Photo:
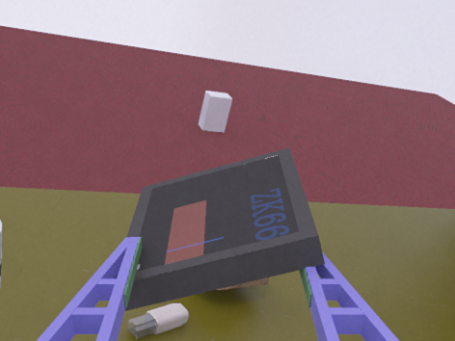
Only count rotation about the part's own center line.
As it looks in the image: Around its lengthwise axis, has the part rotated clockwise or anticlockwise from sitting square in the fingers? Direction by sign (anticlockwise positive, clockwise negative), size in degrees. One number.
16
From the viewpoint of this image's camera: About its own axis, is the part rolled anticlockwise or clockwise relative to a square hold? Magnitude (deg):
anticlockwise, 16 degrees
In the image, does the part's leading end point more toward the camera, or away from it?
away
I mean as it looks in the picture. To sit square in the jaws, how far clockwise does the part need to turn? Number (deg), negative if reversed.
16
